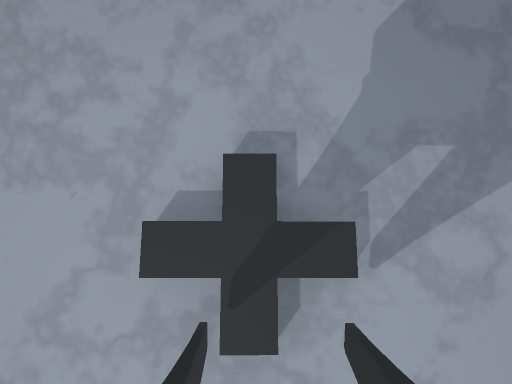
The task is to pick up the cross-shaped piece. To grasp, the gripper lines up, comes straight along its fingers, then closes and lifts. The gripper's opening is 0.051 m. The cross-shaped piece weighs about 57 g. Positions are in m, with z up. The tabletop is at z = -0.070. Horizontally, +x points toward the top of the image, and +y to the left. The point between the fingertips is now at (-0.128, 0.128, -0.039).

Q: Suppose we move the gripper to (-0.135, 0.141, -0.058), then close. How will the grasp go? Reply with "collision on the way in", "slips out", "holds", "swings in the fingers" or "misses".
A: holds

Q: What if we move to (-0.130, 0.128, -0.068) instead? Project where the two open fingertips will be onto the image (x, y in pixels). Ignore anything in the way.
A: (215, 322) and (326, 323)
